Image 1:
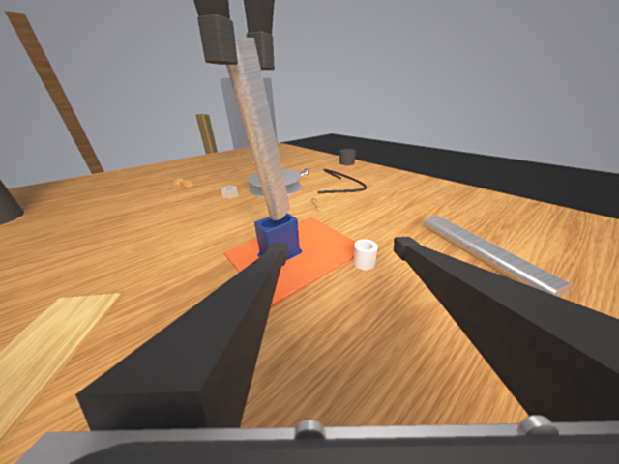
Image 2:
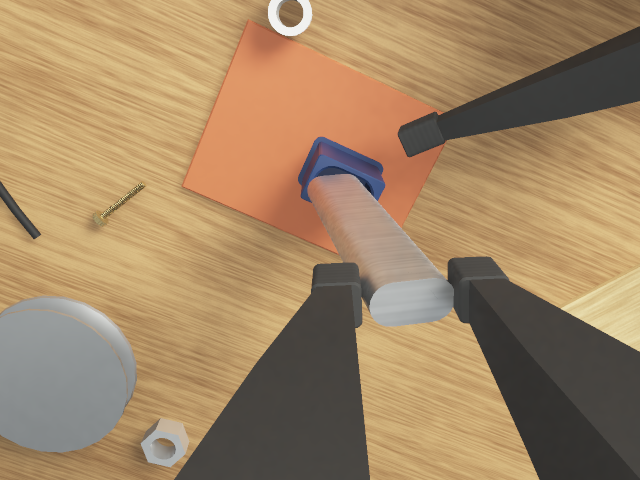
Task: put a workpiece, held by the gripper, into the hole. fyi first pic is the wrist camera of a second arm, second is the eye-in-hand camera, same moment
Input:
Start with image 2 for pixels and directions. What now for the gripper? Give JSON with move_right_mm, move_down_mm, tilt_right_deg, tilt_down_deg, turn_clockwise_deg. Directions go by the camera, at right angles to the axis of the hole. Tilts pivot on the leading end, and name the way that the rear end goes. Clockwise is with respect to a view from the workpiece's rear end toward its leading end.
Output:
{"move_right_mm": 3.6, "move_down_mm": 2.0, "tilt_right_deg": -9, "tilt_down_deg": -1, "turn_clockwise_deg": 28}
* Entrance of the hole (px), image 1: (276, 220)
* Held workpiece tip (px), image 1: (280, 212)
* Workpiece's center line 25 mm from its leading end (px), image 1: (272, 181)
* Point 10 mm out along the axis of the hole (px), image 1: (274, 208)
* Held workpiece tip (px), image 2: (333, 189)
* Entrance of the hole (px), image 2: (342, 190)
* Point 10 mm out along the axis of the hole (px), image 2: (343, 197)
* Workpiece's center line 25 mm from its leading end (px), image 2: (347, 208)
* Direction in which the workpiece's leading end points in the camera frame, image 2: [-0.16, -0.33, 0.93]
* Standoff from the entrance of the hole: 5.6 mm
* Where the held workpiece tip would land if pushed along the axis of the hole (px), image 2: (333, 185)
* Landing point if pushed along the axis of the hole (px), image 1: (280, 218)
